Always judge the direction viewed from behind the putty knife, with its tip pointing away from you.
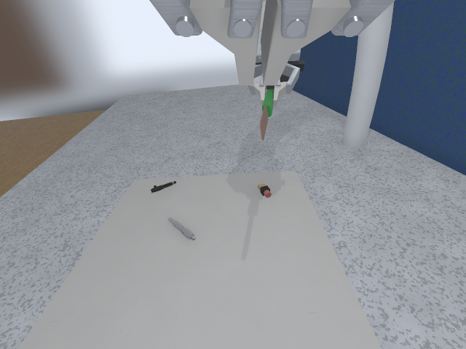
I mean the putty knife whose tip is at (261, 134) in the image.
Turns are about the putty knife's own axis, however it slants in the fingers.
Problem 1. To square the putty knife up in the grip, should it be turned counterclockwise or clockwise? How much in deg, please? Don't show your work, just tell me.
7.4° counterclockwise

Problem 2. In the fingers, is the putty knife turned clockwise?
Yes
